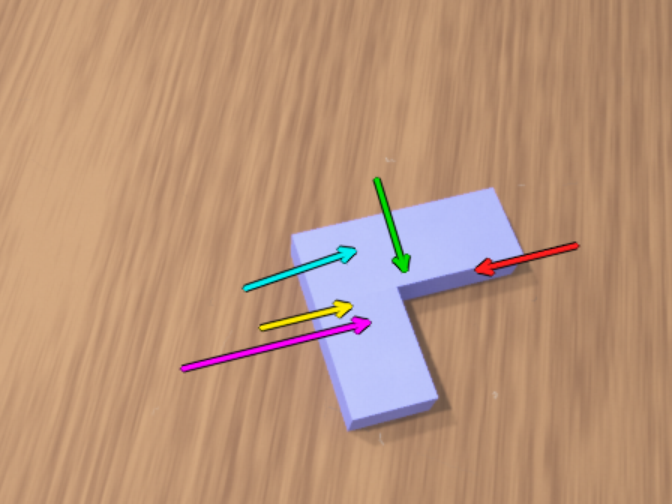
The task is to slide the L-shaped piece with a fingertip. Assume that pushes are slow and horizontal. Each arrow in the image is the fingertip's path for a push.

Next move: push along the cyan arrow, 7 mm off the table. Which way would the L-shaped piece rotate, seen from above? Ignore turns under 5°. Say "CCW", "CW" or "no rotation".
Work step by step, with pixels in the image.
The push goes from [245, 288] to [353, 251].
In the image, it goes mostly right.
The center of mass is at [393, 289].
The push's line passes above the center of mass.
Pushing right, above the center of mass, turns it clockwise.
Answer: CW
